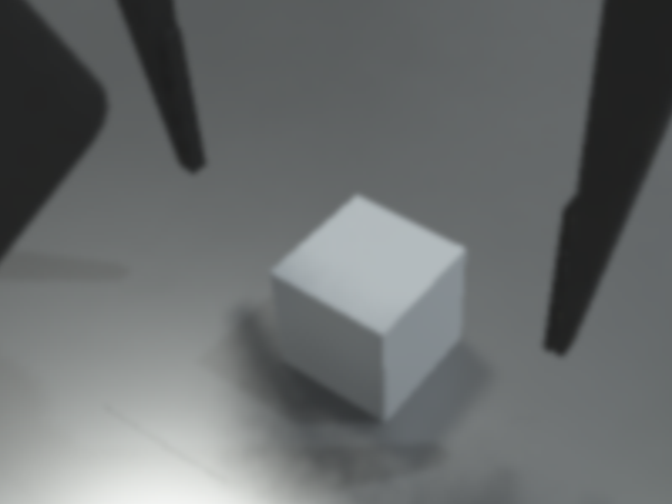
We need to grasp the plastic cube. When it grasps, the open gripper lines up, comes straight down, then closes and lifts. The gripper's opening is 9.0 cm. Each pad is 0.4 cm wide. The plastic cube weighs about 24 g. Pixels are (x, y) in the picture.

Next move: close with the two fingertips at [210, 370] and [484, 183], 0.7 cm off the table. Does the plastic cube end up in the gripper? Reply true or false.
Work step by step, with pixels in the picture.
Way in: clear.
The fingers overlap it by 2.3 cm from their tips.
They only catch its edge, so the first finger pushes it aside.
Answer: false
